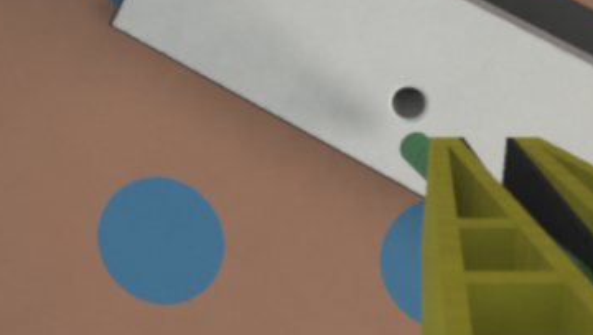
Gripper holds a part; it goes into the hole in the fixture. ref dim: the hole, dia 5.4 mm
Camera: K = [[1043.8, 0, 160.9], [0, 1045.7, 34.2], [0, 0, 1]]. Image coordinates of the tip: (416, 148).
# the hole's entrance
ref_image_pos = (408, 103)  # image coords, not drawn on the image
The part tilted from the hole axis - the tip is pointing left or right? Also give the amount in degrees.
14° left

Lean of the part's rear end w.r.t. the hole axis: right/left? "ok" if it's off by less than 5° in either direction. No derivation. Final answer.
right

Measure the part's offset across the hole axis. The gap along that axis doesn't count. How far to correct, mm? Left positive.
1 mm

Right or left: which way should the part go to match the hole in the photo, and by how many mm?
Left, 1 mm

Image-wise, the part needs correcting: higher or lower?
Higher

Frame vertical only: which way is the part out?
Toward the bottom

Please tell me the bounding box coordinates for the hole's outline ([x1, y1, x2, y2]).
[391, 87, 425, 119]

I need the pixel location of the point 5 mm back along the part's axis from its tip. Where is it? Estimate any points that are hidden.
(424, 155)

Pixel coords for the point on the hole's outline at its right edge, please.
(425, 104)

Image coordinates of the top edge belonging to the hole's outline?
(408, 86)

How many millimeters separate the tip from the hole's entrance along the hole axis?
Hard to tell from nearly end-on: roughly 0 to 18 mm. A look from the side would help.

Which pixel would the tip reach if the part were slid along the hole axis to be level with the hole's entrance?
(416, 137)

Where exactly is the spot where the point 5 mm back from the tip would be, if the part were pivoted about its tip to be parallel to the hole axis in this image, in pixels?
(415, 155)

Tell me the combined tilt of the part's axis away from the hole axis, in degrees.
14
